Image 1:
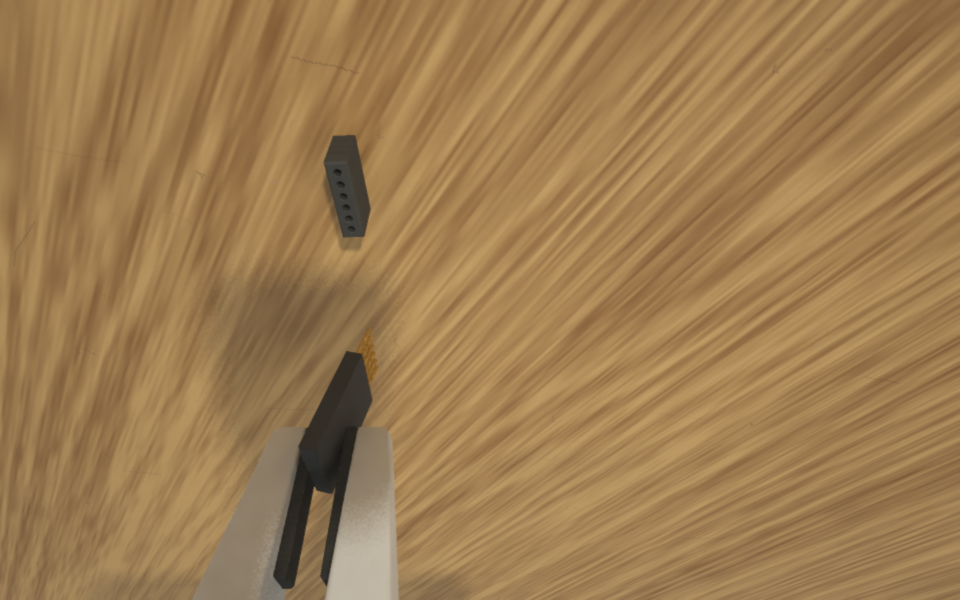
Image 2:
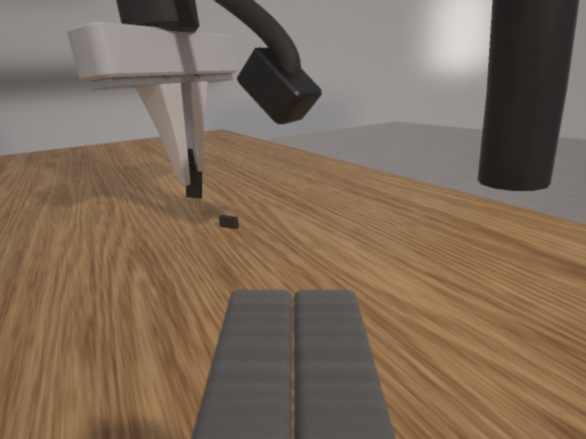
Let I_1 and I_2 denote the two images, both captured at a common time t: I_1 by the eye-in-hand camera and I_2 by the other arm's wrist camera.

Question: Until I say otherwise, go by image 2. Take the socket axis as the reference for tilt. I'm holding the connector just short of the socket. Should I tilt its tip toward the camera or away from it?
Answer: Away from the camera.
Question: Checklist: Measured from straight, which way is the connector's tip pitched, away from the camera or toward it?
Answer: The tip is pitched 10.0° toward the camera.
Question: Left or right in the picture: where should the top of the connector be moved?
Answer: Left
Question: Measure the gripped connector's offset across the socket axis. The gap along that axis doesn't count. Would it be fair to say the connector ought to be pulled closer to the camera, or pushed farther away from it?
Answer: pulled
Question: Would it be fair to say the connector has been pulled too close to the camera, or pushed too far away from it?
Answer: pushed
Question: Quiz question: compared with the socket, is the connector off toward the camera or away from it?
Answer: Away from it
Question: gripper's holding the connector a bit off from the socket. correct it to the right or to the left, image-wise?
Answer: to the right
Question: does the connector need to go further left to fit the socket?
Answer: no
